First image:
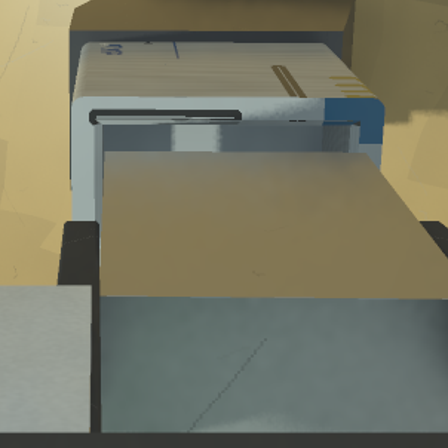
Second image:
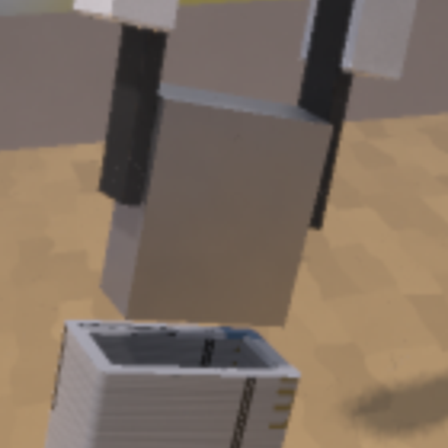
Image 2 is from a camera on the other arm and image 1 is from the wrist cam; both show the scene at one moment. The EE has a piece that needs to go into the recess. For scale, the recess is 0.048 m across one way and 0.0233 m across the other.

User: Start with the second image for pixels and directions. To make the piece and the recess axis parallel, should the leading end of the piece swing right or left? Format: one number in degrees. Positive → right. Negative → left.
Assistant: 0.1
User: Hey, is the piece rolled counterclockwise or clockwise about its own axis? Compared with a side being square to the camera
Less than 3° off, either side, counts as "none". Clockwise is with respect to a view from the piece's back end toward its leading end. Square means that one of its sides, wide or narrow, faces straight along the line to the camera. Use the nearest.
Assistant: Counterclockwise
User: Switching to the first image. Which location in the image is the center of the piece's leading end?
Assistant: [232, 209]
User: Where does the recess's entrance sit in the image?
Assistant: [224, 184]
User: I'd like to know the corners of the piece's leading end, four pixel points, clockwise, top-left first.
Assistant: [104, 151], [365, 152], [357, 266], [104, 264]
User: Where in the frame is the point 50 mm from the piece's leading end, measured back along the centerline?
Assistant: [275, 349]
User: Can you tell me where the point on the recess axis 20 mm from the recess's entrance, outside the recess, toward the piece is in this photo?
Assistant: [236, 223]
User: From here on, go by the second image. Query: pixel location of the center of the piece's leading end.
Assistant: [193, 307]
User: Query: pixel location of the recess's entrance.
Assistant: [183, 348]
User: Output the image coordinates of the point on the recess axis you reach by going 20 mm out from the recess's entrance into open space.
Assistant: [197, 281]
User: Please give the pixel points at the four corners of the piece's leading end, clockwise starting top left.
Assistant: [99, 287], [252, 297], [284, 327], [125, 319]
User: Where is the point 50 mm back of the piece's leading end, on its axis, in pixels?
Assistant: [230, 128]
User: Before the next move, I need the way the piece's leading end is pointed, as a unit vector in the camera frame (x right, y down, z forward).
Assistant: [-0.23, 0.90, 0.38]
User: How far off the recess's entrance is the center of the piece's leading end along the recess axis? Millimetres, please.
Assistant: 12.3 mm
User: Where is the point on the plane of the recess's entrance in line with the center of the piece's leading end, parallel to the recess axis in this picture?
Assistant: [184, 348]
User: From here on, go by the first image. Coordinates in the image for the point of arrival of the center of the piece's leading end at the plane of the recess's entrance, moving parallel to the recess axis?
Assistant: [225, 185]
